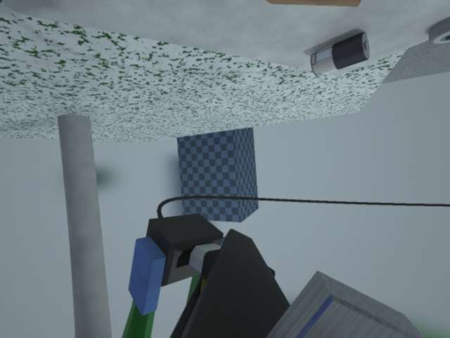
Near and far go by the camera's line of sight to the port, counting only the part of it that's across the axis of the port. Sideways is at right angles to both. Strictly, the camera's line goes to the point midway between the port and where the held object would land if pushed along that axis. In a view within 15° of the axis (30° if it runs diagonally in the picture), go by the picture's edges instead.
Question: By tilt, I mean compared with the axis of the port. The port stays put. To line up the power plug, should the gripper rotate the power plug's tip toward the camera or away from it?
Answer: Rotate the tip 8° toward the camera.
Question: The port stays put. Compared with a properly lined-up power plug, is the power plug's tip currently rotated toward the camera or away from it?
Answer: The tip is rotated 8° away from the camera.
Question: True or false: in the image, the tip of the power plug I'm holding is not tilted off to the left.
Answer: False
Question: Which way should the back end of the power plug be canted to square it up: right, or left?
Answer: It should be canted left.
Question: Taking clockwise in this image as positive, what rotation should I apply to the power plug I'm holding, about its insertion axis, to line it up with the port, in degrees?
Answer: -4°
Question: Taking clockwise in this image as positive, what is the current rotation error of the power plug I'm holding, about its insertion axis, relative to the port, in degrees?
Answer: +4°
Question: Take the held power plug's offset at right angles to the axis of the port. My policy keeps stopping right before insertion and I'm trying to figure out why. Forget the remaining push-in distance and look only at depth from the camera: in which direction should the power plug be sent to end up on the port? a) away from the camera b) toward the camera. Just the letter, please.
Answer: b
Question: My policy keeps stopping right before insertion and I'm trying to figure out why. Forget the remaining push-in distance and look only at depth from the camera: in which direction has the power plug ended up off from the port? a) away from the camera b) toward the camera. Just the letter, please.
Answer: a
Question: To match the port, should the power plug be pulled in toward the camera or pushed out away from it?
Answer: Pulled in
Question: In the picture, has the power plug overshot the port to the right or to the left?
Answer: It has overshot to the right.
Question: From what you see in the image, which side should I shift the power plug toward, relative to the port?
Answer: The left
